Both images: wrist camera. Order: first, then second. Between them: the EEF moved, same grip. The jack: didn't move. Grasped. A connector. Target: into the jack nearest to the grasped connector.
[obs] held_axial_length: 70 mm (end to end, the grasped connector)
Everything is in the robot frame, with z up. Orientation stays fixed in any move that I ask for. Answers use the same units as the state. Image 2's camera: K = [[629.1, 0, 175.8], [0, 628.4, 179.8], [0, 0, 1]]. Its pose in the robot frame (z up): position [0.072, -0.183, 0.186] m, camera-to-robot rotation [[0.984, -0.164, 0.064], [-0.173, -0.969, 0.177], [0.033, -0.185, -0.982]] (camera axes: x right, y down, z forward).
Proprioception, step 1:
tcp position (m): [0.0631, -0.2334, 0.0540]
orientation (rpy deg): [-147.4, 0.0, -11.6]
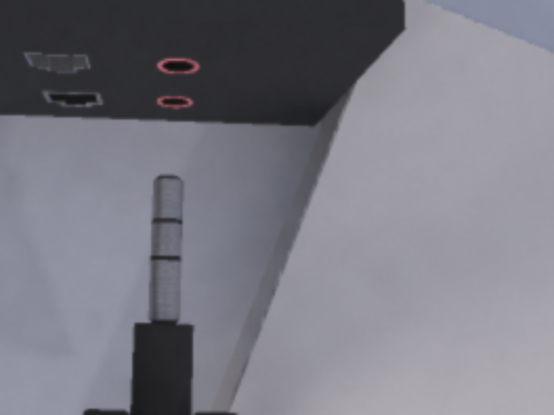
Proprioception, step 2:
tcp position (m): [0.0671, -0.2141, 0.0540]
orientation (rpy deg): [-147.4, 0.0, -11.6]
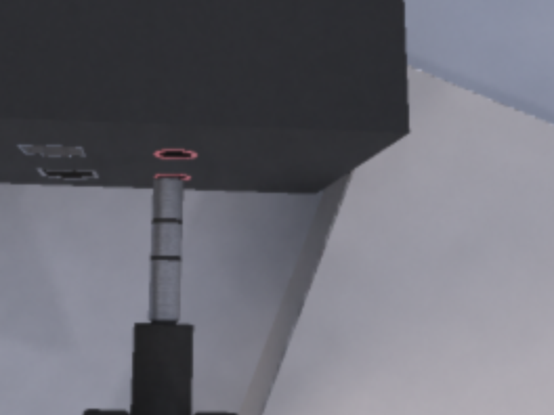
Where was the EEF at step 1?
[0.0631, -0.2334, 0.0540]

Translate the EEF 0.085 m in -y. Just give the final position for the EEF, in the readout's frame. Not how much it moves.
[0.0671, -0.2991, 0.0540]

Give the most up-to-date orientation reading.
[-147.4, 0.0, -11.6]
